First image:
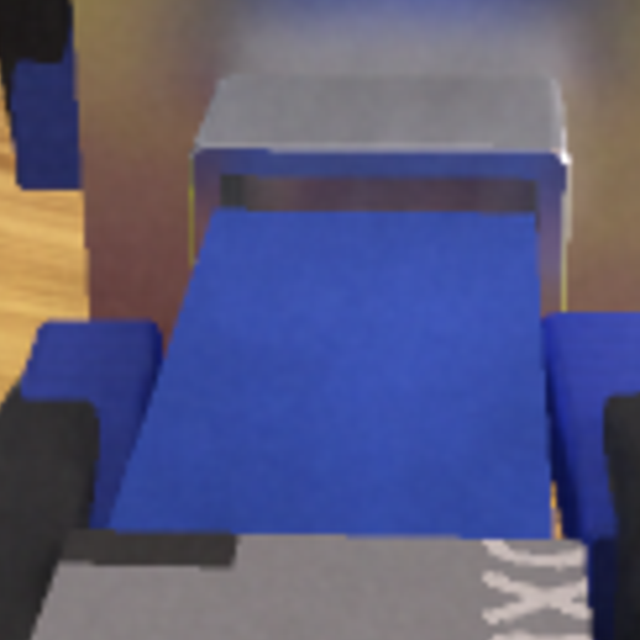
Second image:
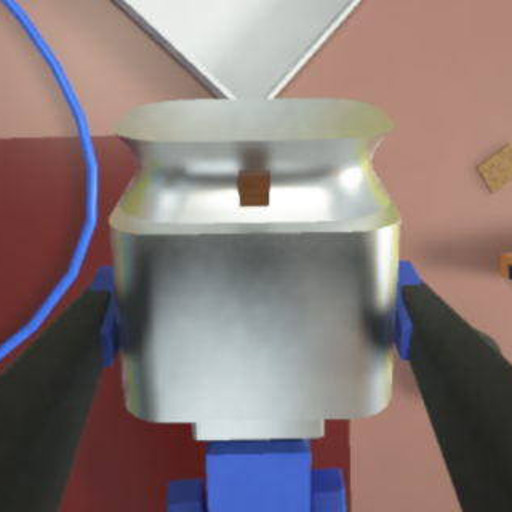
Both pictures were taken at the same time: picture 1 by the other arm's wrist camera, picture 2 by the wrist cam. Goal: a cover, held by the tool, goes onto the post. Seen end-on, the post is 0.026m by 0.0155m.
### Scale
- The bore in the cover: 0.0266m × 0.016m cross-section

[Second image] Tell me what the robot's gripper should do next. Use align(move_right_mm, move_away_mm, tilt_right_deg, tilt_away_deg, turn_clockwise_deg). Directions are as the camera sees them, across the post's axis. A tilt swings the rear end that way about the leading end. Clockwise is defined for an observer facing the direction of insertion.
align(0.0, 0.2, 0, 0, 0)
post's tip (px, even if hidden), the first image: [375, 290]
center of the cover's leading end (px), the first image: [378, 266]
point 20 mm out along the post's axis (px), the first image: [386, 202]
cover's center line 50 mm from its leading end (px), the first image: [401, 83]
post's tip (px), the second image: [258, 426]
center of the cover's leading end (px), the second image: [257, 412]
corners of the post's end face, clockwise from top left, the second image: [216, 413], [299, 412], [302, 441], [214, 442]
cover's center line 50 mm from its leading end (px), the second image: [255, 229]
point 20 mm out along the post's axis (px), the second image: [257, 359]
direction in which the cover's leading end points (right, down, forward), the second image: [0.01, 0.95, 0.32]
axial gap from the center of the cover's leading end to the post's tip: 4.7 mm
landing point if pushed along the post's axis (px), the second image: [258, 427]
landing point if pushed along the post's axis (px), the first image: [375, 288]
